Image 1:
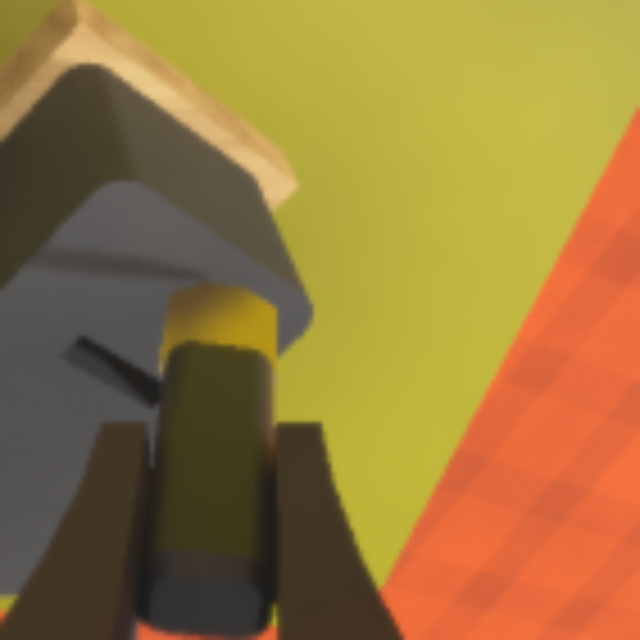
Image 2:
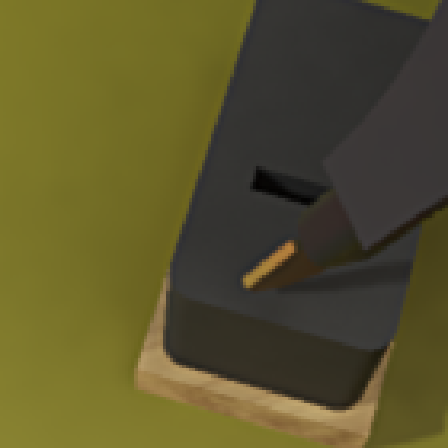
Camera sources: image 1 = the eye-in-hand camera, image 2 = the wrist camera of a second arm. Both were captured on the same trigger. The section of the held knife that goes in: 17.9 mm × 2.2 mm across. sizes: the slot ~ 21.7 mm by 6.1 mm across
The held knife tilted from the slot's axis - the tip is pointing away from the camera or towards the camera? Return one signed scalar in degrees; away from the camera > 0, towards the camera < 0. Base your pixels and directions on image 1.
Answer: 15
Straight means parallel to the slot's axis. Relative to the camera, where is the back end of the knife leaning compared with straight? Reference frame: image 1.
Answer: Toward the camera
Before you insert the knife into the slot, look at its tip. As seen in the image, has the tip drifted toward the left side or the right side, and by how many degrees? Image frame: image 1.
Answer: The right side, 10 degrees
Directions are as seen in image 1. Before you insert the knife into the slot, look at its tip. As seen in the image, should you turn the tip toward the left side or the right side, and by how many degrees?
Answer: The left side, 10 degrees
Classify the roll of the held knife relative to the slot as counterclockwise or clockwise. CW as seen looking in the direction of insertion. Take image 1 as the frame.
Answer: counterclockwise
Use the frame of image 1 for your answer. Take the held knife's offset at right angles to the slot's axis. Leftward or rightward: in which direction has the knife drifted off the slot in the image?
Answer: Rightward
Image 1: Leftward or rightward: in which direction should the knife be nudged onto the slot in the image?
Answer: Leftward
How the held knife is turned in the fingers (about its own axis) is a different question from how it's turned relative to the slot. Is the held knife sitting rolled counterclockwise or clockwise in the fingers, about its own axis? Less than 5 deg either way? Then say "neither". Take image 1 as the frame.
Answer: clockwise
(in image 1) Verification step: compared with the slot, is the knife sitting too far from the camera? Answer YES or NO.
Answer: NO
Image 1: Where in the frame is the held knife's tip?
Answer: (223, 287)
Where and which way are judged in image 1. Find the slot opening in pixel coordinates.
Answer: (117, 373)
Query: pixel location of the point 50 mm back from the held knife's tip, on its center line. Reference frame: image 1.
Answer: (214, 434)
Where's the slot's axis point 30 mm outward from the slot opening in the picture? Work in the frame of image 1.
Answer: (145, 489)
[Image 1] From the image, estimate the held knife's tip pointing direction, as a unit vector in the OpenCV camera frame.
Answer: [0.00, -0.41, 0.91]
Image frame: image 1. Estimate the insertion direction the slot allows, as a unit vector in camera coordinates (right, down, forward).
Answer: [-0.23, -0.58, 0.78]
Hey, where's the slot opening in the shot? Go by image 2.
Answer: (300, 191)
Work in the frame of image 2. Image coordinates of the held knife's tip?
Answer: (267, 287)
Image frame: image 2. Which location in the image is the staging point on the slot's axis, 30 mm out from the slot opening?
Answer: (318, 123)
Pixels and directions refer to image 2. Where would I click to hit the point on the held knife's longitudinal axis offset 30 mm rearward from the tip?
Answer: (329, 241)
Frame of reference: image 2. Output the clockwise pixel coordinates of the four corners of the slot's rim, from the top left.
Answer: (256, 166), (350, 193), (344, 216), (249, 189)
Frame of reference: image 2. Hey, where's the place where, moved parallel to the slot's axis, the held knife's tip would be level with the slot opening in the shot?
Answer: (266, 292)
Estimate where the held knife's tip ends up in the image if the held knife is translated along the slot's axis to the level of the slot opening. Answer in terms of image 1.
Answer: (220, 278)
